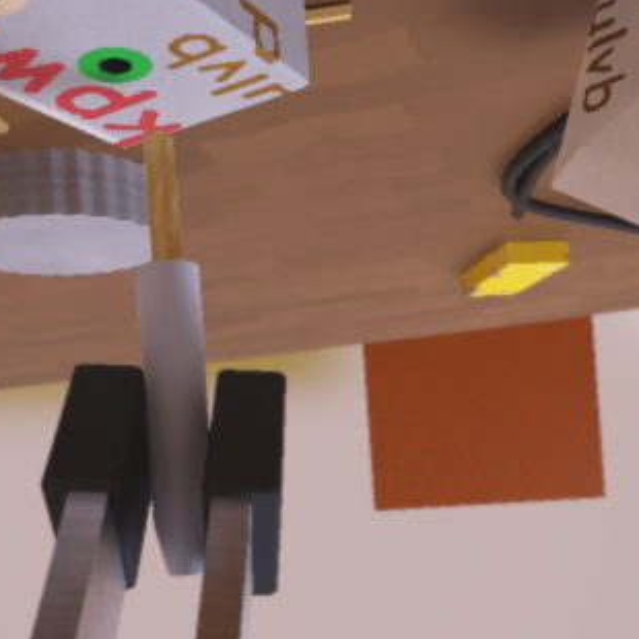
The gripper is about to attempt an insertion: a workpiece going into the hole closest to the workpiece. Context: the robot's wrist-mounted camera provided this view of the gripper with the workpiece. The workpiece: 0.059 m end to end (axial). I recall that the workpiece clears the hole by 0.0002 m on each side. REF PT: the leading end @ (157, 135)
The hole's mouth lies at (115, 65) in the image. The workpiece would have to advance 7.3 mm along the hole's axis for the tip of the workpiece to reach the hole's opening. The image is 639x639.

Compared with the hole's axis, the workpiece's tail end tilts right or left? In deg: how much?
0 degrees
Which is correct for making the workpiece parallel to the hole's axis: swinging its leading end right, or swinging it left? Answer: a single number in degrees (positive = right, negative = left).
0
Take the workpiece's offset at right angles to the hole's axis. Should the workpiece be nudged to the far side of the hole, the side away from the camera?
No
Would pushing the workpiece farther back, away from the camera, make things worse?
Yes
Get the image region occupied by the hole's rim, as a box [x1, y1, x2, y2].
[97, 57, 132, 73]
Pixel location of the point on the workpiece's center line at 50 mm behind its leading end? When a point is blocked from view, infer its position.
(183, 505)
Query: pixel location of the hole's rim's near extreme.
(114, 57)
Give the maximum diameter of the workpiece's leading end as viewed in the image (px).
21 px
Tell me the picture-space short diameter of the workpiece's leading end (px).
8 px
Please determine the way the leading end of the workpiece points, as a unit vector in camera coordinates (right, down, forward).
[-0.07, -1.00, 0.00]
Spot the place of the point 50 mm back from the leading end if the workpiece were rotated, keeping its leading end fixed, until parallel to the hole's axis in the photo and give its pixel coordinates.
(183, 505)
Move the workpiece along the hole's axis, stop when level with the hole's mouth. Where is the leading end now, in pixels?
(153, 80)
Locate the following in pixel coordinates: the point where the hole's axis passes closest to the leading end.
(119, 122)
